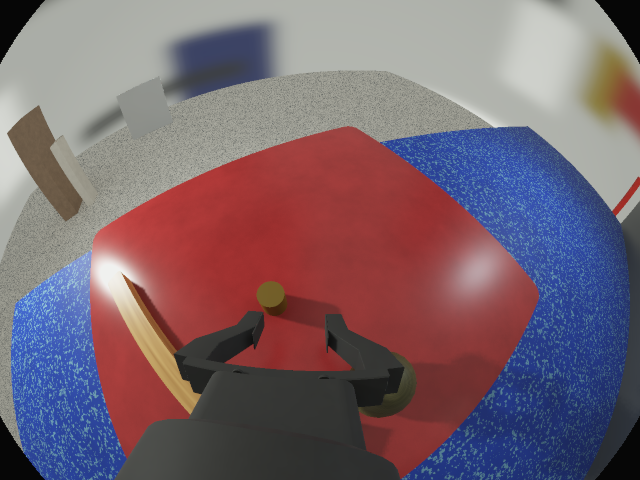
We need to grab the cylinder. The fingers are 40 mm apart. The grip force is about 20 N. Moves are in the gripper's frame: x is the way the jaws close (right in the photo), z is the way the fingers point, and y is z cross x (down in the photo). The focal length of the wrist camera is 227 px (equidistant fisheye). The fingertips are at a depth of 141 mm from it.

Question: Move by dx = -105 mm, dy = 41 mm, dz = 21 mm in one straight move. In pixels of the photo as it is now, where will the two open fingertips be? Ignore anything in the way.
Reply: [166, 333] and [202, 340]

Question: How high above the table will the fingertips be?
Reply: 11 mm

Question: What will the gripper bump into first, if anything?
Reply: The hammer

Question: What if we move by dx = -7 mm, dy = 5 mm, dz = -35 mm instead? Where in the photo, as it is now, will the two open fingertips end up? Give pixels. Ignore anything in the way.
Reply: [240, 355] and [314, 361]

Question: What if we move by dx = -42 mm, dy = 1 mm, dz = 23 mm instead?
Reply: [218, 301] and [267, 305]

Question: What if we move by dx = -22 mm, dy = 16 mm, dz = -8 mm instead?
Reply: [231, 341] and [289, 346]
